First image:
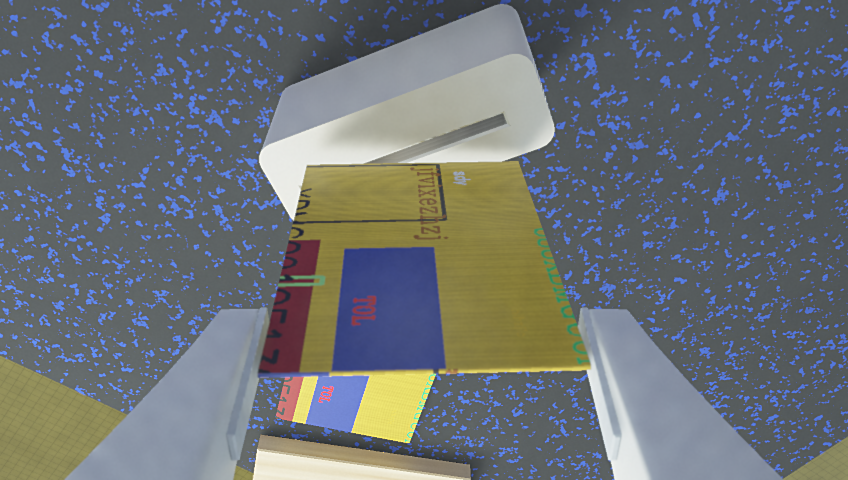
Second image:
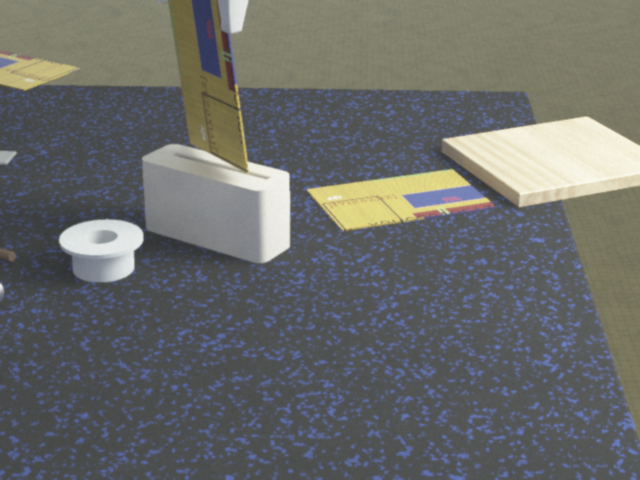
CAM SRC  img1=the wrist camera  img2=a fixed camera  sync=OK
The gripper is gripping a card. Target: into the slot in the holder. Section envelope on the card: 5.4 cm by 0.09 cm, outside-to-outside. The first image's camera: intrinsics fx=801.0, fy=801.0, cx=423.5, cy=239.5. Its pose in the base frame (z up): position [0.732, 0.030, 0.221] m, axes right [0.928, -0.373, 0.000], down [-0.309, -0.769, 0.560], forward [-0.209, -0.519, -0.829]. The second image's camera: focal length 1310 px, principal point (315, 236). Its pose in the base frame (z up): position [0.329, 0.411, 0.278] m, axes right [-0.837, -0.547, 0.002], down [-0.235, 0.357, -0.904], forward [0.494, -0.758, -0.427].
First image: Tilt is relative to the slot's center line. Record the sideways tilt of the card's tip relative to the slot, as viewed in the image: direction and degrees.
Left, 1.8°
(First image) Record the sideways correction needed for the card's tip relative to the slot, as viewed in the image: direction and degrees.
Right, 1.8°
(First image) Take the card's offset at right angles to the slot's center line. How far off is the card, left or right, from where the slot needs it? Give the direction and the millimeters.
3 mm right
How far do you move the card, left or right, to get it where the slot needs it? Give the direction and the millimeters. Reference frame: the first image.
3 mm left
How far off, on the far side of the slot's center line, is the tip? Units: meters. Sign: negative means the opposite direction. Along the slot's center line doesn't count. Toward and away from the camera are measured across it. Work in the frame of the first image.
0.001
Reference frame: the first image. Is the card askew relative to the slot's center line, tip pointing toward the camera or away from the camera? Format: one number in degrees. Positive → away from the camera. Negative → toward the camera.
5.8
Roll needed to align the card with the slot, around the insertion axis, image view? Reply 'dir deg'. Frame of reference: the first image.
ccw 21.9
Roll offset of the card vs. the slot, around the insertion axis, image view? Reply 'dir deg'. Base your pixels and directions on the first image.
cw 21.9
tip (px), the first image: (412, 164)
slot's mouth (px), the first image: (401, 156)
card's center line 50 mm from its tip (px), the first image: (418, 261)
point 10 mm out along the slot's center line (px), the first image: (400, 175)
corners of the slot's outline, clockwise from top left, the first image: (301, 186), (503, 114), (507, 124), (306, 196)
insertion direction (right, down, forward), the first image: [0.00, -0.56, 0.83]
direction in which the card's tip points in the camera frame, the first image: [-0.04, -0.47, 0.88]
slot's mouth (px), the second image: (220, 165)
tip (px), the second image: (218, 158)
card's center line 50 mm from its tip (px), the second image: (204, 60)
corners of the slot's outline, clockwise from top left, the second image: (173, 154), (177, 152), (270, 176), (266, 179)
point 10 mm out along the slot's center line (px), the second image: (220, 146)
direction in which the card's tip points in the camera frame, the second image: [0.10, 0.89, 0.45]
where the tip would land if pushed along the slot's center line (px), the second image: (218, 163)
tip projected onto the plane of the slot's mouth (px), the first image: (412, 159)
